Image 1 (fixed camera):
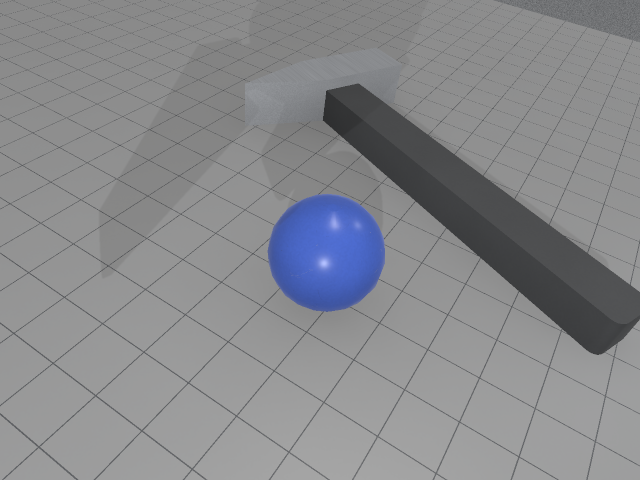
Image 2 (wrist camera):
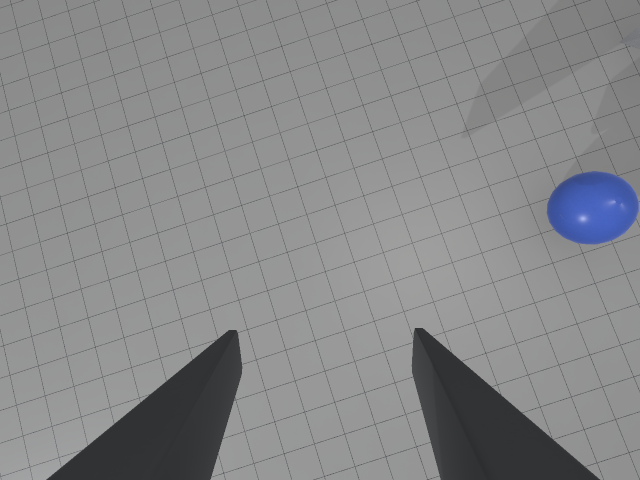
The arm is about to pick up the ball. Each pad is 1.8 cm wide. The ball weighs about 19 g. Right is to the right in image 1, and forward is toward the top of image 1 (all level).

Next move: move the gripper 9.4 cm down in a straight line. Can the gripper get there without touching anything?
No.
